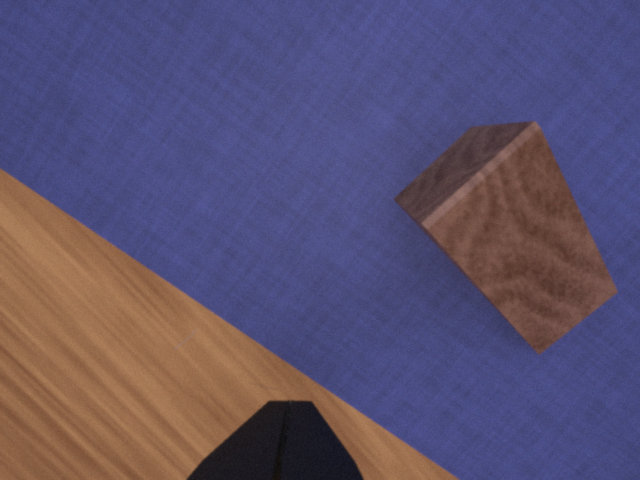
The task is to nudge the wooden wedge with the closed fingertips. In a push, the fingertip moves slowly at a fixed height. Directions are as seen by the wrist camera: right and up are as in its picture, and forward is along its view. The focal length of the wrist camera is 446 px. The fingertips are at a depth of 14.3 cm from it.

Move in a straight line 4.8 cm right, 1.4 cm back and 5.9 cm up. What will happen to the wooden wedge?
It slides, and turns clockwise by about 25° (seen from above).
